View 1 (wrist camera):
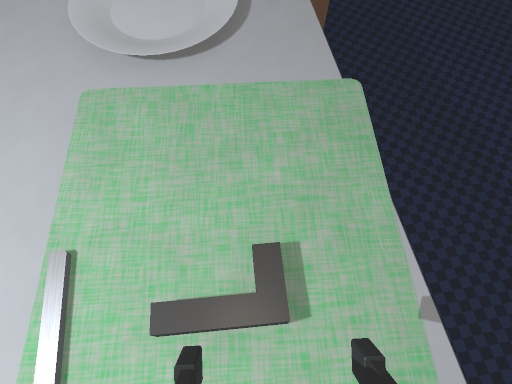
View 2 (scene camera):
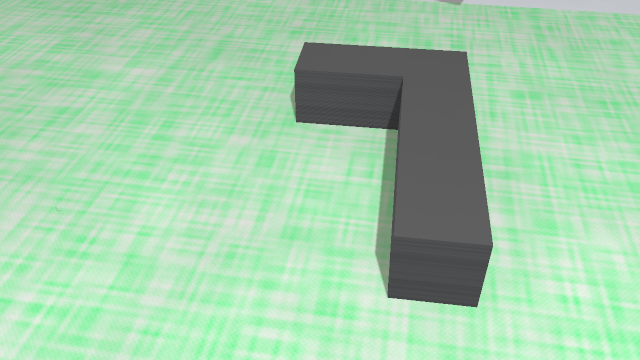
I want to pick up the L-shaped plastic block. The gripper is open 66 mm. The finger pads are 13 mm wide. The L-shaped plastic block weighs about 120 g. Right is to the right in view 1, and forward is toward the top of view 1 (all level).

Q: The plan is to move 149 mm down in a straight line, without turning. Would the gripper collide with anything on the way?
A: No
